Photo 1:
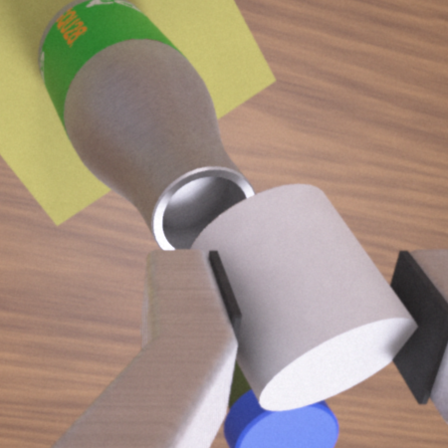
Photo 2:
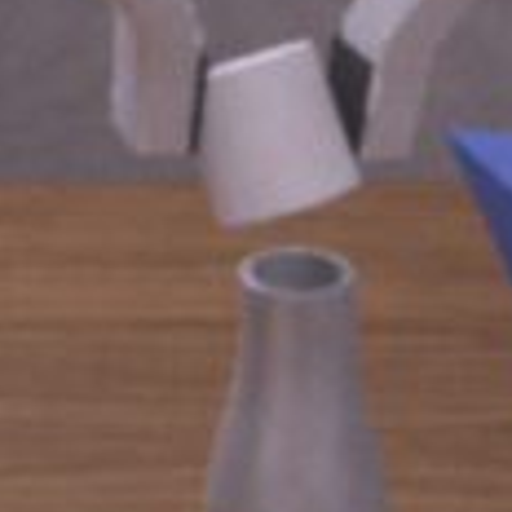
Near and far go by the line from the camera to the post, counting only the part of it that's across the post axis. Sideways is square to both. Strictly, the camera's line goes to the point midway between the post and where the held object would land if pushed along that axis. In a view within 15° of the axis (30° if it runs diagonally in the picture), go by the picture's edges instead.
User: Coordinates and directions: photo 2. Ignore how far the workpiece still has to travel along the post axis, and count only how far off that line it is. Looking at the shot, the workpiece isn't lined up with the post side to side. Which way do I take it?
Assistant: Right
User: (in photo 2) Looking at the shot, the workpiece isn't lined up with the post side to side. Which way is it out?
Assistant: Left
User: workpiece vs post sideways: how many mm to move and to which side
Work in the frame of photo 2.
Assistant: 1 mm, right
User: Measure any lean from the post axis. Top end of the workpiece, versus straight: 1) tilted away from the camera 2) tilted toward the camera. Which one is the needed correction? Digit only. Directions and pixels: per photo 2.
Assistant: 2
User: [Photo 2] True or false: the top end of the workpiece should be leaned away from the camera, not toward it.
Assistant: False
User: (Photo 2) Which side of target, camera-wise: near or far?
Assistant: Near.
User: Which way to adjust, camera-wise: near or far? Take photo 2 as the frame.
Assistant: Far.
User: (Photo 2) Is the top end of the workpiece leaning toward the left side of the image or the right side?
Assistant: Left side
